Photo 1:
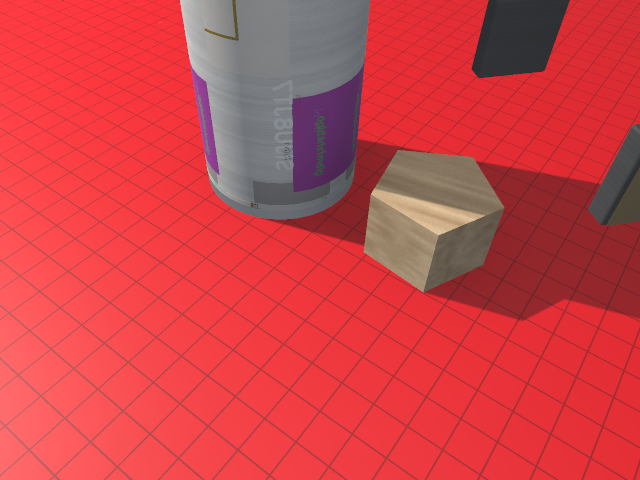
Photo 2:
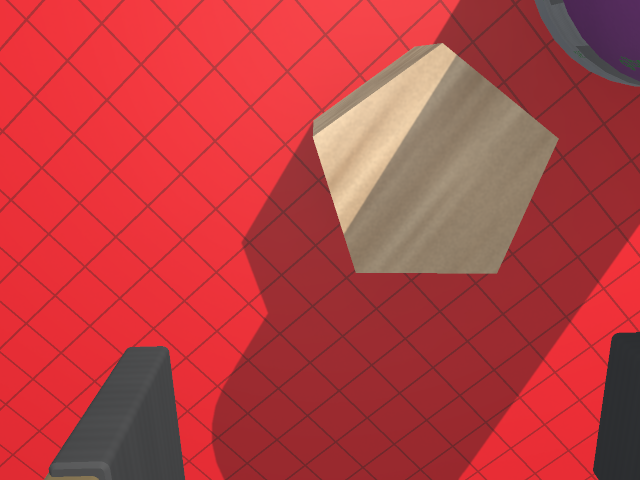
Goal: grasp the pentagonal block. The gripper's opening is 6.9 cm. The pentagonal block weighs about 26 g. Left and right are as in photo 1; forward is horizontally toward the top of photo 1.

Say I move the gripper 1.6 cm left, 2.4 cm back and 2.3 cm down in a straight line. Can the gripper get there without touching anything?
Yes
